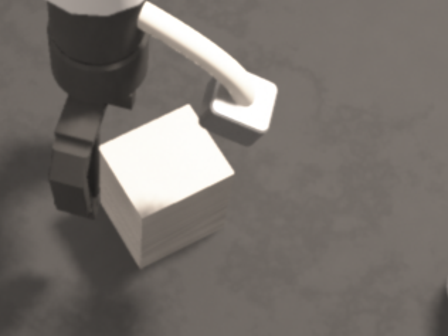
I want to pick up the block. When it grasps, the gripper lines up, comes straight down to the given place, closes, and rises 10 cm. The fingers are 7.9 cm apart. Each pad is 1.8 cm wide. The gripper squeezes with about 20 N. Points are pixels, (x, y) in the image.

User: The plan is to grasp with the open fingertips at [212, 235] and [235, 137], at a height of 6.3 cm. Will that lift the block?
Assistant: No.
